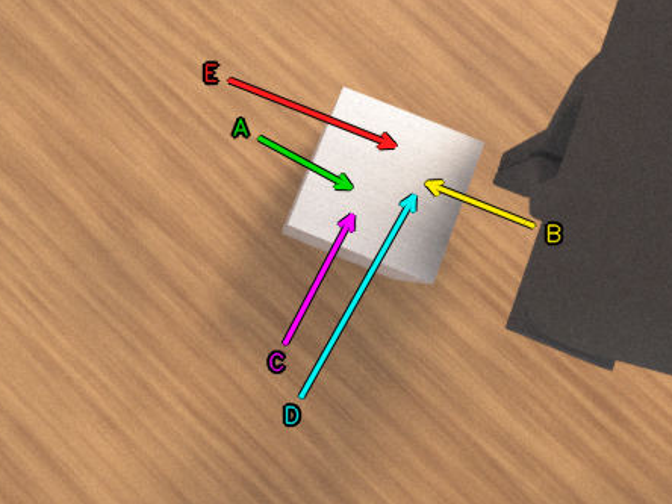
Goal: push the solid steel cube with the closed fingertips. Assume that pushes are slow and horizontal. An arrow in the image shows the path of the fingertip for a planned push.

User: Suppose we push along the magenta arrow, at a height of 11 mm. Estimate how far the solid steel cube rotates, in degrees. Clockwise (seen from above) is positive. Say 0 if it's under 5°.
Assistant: 0
